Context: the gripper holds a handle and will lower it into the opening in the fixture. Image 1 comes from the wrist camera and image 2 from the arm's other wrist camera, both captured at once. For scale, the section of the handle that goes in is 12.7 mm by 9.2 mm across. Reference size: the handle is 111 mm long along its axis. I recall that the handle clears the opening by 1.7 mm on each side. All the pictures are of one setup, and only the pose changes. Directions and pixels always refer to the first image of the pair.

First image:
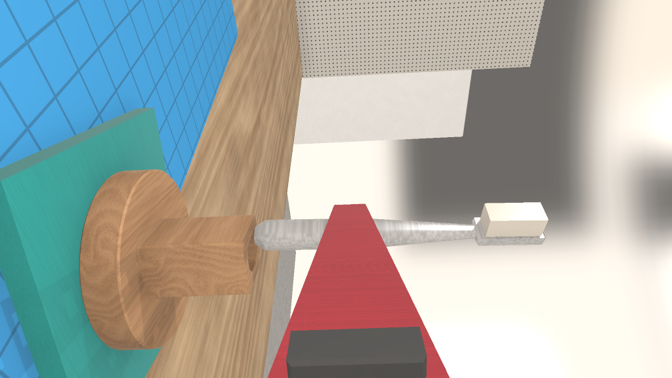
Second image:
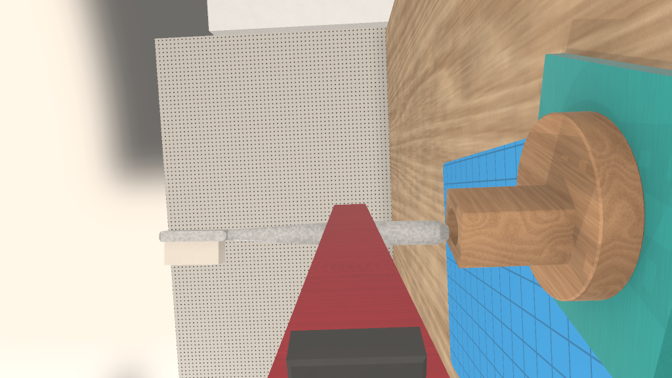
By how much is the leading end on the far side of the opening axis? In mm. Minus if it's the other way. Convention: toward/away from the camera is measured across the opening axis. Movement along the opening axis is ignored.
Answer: 3
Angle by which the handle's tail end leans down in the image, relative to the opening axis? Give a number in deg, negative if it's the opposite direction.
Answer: 1
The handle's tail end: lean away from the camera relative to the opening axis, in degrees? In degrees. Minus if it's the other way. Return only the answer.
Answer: 1

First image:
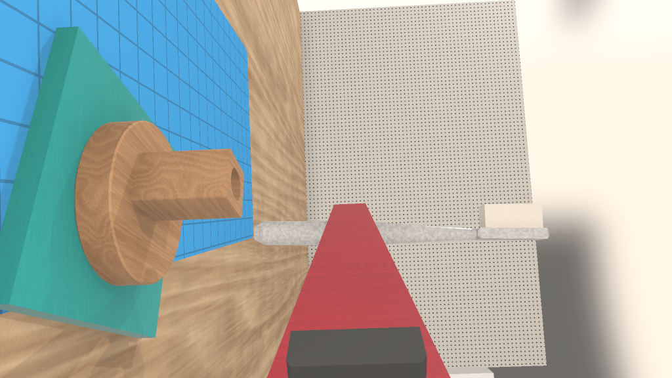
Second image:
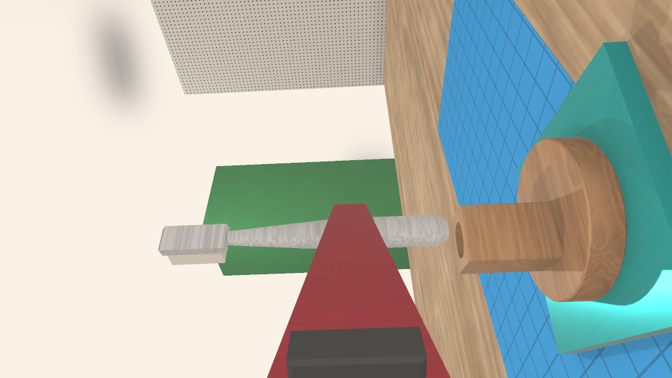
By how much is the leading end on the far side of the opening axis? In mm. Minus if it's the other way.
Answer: -11
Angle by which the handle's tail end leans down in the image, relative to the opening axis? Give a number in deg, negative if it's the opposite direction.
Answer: 2
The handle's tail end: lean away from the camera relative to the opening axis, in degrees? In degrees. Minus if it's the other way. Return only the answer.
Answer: -2

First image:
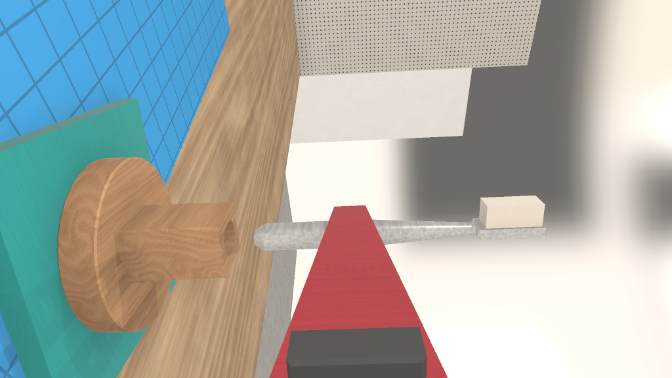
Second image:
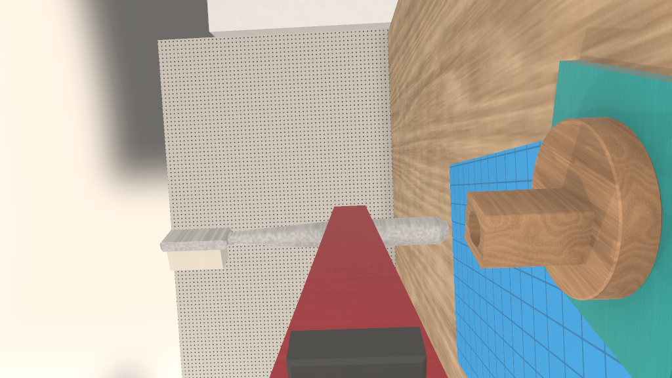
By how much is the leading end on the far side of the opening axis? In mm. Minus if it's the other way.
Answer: 0
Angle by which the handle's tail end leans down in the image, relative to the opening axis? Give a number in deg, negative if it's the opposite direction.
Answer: 0
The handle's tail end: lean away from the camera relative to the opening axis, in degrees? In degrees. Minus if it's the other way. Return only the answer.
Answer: 0

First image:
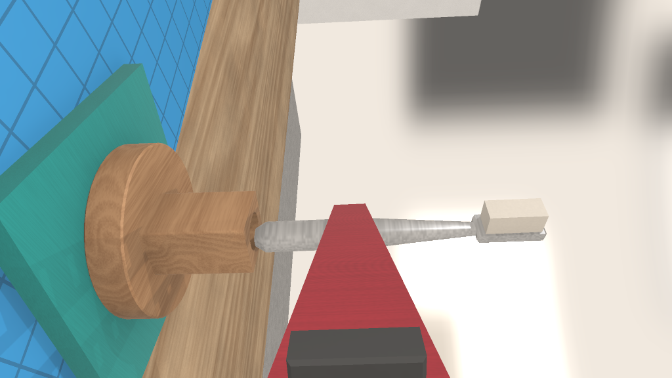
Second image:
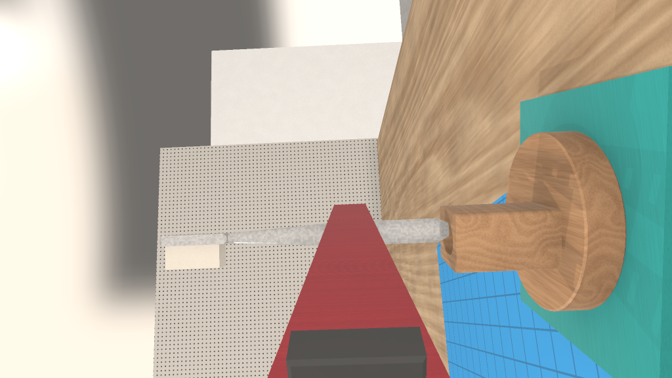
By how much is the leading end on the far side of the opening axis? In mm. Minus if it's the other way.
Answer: 2
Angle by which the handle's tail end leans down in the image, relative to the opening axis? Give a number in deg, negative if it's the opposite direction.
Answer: -1
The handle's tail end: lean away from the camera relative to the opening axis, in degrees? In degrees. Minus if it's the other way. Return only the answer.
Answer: 1

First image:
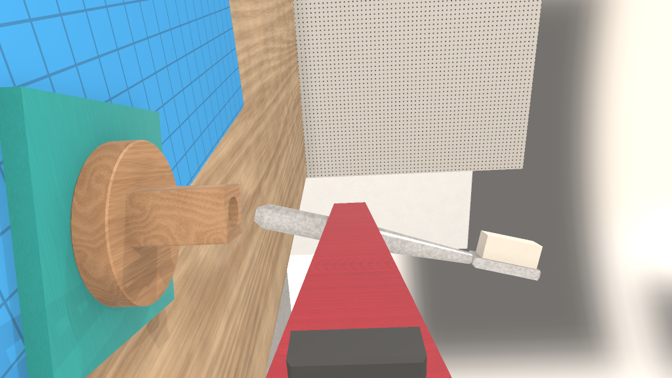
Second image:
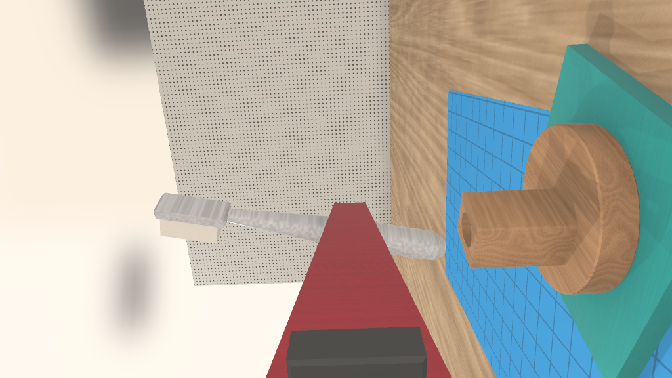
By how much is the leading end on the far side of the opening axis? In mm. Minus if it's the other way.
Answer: -10
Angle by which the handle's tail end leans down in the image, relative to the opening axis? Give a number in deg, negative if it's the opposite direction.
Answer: 14
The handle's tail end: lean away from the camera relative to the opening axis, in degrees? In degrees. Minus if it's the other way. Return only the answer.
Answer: 2
